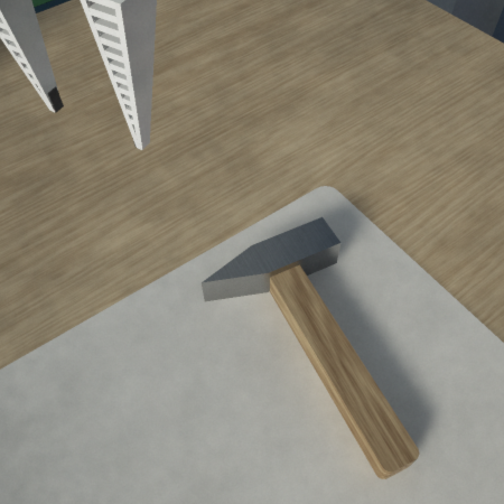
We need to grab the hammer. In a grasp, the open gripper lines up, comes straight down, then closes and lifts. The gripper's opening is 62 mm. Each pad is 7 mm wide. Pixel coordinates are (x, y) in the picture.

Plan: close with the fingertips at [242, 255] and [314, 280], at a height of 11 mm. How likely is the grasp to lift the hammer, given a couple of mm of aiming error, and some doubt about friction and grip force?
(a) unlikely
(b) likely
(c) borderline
c
